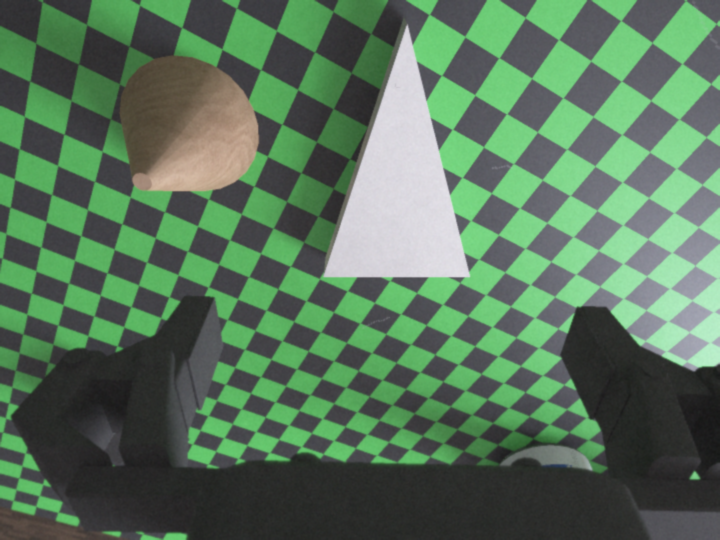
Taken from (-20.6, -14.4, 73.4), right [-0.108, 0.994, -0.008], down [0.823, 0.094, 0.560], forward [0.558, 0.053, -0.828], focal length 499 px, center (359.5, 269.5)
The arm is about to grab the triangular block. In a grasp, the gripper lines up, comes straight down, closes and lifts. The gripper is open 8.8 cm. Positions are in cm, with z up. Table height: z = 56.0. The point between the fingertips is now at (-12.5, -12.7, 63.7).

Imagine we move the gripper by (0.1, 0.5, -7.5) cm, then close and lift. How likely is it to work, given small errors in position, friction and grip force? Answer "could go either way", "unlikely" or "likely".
likely
